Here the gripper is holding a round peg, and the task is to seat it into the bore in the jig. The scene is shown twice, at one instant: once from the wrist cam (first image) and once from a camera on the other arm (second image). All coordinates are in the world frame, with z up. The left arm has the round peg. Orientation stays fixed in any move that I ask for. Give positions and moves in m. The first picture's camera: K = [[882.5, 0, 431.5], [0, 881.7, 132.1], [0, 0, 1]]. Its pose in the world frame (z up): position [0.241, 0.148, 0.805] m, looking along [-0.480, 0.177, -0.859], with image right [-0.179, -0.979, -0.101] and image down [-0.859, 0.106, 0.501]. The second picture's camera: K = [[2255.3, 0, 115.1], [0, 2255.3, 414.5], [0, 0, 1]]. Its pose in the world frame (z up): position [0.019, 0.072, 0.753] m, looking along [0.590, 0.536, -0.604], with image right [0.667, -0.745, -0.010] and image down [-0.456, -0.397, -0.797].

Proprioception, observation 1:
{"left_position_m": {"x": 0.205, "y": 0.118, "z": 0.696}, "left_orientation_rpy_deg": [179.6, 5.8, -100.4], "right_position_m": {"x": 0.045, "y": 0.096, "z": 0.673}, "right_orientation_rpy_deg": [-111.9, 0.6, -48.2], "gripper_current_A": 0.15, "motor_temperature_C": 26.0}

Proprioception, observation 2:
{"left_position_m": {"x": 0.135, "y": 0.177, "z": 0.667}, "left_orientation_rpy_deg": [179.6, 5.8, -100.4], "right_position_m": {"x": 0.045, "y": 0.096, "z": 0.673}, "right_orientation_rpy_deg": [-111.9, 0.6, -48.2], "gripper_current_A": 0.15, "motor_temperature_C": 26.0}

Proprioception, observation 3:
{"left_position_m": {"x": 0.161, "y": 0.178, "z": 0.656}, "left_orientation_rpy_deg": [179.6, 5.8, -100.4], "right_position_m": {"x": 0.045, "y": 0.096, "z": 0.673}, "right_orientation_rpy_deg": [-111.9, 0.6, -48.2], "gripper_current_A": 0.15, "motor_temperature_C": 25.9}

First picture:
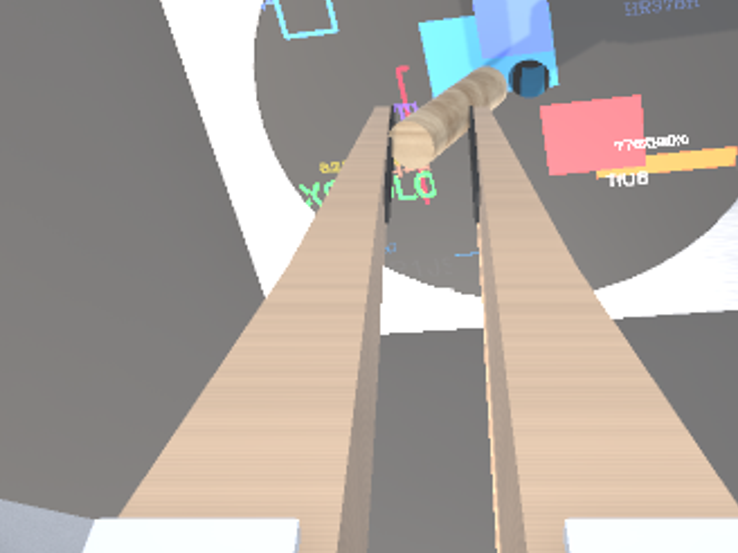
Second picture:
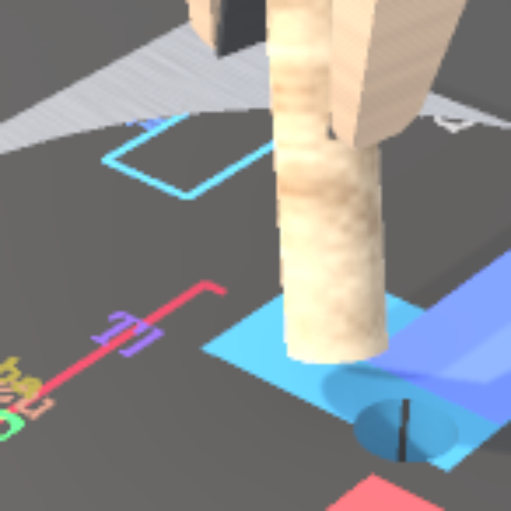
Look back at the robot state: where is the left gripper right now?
{"x": 0.161, "y": 0.178, "z": 0.656}

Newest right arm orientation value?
[-111.9, 0.6, -48.2]

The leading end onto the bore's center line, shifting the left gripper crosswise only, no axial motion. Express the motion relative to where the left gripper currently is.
{"x": -0.001, "y": -0.009, "z": 0.000}
